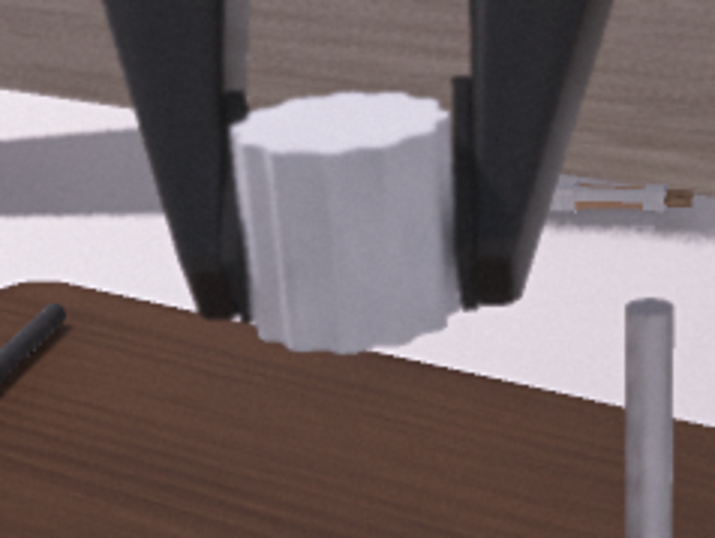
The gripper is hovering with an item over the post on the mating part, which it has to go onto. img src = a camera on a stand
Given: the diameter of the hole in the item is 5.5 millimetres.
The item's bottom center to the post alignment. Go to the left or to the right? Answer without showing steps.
Right

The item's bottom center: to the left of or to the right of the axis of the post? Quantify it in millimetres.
31 mm left

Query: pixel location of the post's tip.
[649, 307]

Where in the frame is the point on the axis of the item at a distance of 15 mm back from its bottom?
[344, 176]

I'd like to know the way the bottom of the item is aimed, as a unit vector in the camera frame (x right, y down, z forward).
[0.09, 0.87, 0.48]

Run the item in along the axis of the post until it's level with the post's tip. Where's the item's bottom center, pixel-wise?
[356, 326]

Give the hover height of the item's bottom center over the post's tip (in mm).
1

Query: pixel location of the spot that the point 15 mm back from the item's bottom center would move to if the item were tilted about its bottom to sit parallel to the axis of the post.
[345, 177]
